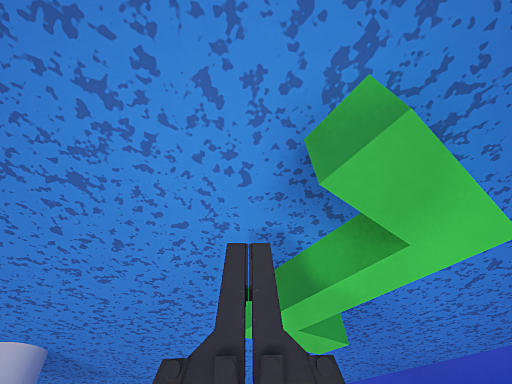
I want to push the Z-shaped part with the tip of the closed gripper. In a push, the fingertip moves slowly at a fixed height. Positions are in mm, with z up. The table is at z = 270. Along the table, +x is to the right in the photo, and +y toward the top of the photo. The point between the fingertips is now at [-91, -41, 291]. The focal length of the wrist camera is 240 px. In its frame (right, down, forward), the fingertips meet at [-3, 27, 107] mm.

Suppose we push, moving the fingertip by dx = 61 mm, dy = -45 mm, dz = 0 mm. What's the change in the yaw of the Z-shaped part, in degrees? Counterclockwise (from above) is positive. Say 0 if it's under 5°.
0

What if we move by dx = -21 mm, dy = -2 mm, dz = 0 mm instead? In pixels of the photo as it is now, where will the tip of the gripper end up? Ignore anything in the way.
[201, 256]
